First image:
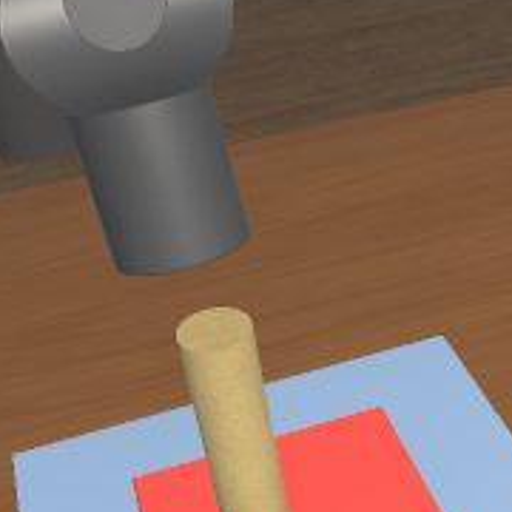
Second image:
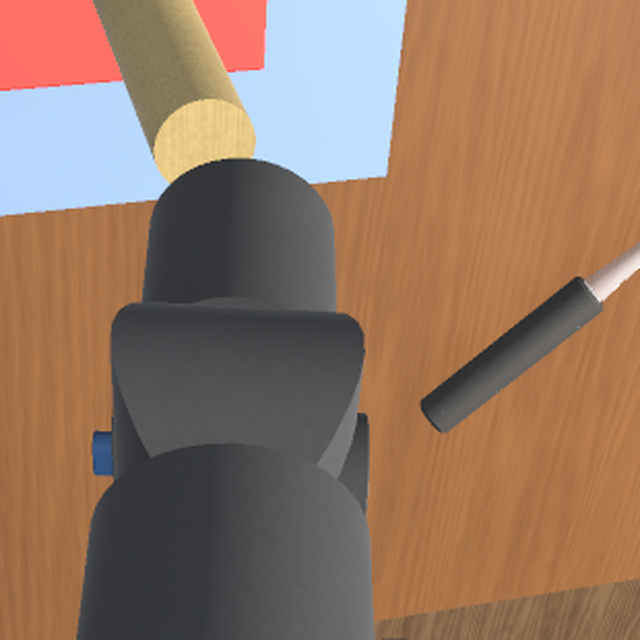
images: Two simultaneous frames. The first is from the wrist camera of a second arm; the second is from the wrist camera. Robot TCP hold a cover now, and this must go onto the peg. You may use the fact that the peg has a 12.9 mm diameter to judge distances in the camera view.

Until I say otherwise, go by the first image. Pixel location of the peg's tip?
[214, 329]

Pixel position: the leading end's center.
[183, 251]

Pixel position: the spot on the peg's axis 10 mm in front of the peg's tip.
[203, 279]

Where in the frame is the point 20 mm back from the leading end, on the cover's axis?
[147, 126]

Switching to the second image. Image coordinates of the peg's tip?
[205, 147]

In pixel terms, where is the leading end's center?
[242, 236]

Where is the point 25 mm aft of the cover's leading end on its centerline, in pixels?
[236, 380]

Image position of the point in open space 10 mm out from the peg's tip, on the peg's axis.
[224, 192]

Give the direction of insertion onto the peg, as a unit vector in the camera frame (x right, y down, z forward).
[-0.28, -0.73, 0.63]

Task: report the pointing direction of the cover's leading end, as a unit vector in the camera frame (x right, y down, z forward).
[-0.01, -0.77, 0.64]

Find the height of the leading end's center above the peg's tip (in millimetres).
16.4

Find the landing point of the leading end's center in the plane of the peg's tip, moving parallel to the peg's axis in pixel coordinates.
[209, 161]

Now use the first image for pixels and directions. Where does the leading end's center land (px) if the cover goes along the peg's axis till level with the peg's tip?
[202, 334]

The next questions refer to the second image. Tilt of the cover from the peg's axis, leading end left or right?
right

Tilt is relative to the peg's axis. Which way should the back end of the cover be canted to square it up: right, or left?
It should be canted right.

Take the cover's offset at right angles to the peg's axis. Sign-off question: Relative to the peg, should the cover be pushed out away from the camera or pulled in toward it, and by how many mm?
In toward the camera, 2.1 mm
